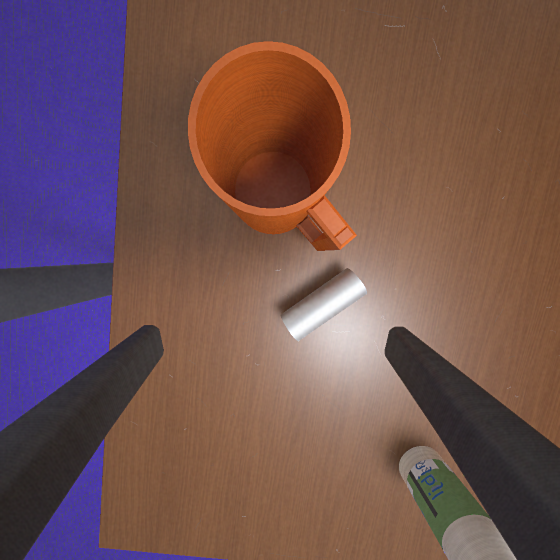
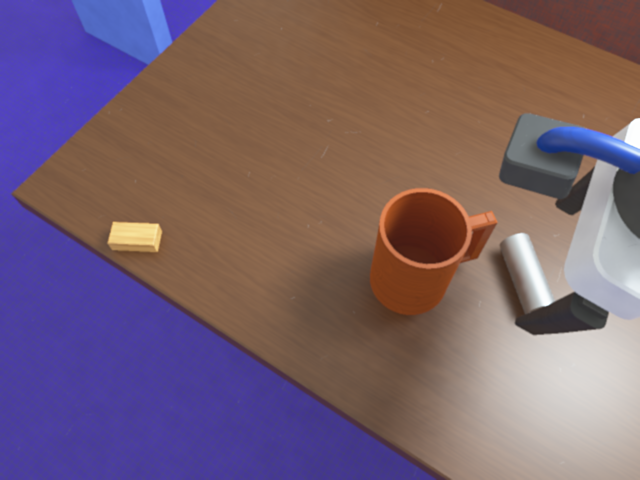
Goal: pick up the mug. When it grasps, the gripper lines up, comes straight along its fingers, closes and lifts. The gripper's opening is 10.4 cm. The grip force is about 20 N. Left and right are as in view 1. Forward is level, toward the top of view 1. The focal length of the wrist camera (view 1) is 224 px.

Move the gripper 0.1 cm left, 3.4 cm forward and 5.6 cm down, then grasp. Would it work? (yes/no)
no

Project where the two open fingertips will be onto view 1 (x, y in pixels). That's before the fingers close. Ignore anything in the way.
(198, 260) and (349, 262)
